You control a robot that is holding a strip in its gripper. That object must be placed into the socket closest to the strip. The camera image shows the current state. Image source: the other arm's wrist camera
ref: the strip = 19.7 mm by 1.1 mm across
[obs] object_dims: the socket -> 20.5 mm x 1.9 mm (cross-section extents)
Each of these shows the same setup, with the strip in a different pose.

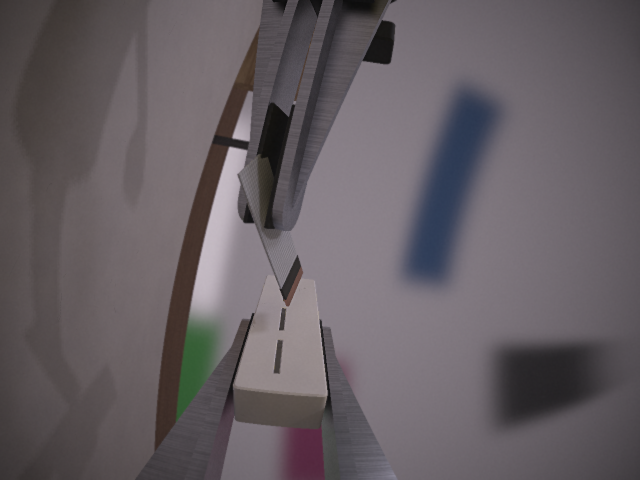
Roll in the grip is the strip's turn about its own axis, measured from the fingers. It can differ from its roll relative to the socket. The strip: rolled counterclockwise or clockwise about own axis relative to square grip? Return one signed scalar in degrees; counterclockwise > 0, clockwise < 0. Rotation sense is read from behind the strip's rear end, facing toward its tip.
5
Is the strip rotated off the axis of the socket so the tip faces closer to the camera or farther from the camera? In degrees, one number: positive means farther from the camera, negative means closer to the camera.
22
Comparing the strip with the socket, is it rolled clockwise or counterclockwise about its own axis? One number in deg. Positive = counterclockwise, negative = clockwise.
-19

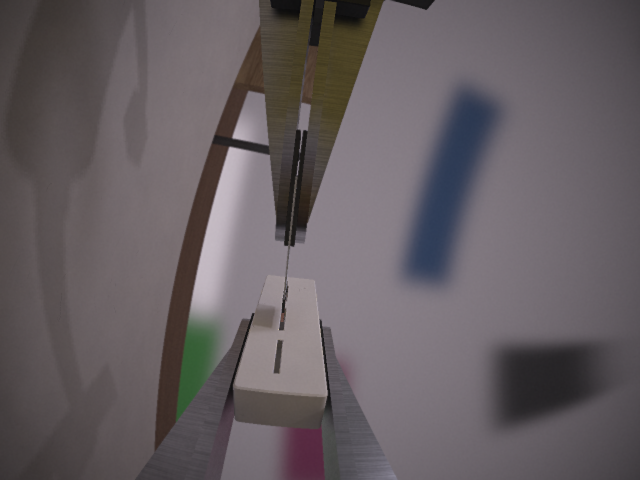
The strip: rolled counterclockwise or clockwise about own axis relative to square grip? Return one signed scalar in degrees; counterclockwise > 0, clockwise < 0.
0
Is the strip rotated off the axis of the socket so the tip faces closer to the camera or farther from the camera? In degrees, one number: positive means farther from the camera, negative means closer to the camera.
0
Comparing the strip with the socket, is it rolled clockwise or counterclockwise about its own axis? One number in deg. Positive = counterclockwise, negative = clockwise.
0
